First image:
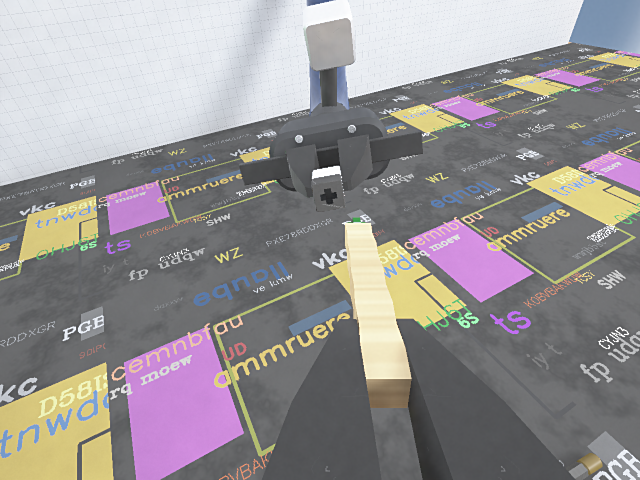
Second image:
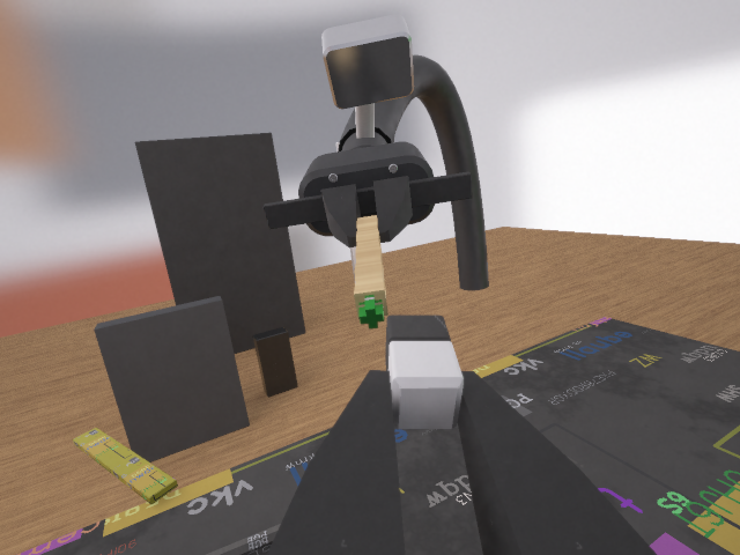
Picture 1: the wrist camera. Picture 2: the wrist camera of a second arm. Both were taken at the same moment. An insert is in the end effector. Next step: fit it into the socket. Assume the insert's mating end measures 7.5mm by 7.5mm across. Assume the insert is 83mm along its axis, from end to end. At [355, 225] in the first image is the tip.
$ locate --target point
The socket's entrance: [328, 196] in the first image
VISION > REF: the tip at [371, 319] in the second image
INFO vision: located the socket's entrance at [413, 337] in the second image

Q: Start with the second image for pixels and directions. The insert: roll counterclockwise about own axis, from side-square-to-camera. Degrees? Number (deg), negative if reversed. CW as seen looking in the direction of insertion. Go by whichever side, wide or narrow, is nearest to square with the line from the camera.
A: -7.0

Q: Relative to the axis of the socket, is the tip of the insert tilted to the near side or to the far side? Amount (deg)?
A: 0.0°

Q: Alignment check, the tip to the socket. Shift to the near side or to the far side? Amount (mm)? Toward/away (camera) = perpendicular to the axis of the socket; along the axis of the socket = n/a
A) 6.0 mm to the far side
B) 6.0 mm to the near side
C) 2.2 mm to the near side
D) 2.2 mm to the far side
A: B

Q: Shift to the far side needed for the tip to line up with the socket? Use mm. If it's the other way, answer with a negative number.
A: -6.0

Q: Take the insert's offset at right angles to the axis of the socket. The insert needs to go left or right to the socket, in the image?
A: Right

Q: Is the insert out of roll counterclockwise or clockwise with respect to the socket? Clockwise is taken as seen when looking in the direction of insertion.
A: Clockwise
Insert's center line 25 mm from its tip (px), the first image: [361, 254]
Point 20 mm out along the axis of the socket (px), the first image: [329, 213]
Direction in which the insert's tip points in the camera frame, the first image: [0.01, -0.46, 0.89]
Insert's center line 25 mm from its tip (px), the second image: [370, 280]
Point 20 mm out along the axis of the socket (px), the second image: [406, 298]
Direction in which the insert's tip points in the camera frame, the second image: [0.02, 0.46, -0.89]
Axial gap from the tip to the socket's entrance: 19.8 mm
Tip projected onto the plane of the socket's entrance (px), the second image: [373, 360]
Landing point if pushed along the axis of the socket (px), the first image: [352, 207]

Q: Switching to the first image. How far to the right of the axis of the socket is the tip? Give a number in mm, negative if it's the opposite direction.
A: 10.6

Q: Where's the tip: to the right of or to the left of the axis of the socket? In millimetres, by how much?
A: Right, 10.6 mm
